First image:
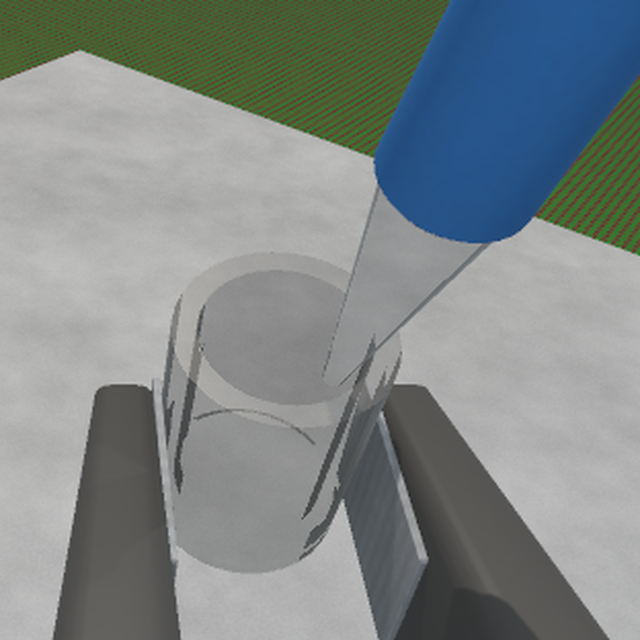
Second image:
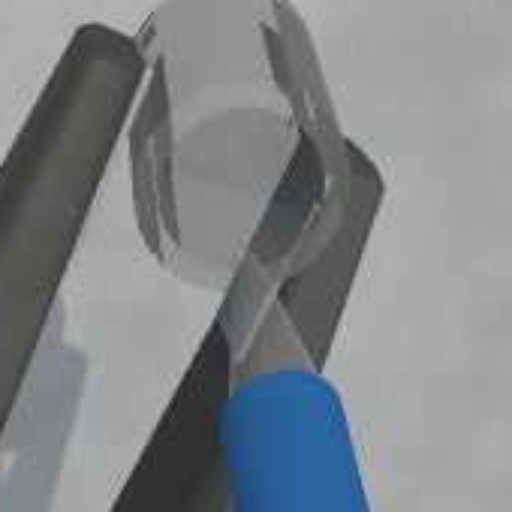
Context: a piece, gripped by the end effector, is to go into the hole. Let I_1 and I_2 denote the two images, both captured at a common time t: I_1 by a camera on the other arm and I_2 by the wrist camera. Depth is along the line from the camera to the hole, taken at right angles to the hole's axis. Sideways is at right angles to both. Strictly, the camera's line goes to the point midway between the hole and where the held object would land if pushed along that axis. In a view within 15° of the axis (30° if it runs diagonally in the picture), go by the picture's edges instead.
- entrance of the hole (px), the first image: [285, 334]
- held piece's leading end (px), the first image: [332, 377]
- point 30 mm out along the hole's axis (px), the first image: [361, 64]
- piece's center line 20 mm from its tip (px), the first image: [419, 235]
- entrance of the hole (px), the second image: [241, 192]
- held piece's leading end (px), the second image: [245, 257]
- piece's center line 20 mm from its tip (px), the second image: [271, 379]
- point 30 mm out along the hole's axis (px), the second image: [270, 344]
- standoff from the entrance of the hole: 1 mm
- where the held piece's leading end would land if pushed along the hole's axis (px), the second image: [245, 254]
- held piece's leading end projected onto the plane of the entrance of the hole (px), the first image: [331, 381]
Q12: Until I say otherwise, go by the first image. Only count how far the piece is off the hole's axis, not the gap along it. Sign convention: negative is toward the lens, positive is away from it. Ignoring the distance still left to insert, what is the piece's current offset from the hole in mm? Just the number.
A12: -4
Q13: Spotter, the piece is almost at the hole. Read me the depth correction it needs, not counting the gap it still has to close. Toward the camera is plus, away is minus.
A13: -4 mm
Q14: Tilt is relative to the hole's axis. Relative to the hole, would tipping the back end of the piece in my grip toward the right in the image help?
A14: No
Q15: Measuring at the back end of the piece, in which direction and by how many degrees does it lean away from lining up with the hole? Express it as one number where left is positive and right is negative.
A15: -7°
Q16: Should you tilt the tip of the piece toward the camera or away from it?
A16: toward
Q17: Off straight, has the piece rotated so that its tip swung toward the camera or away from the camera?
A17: Away from the camera
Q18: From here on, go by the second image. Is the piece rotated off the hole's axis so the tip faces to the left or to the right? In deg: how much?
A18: 1° left
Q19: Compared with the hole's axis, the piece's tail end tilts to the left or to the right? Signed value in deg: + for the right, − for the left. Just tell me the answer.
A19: 1
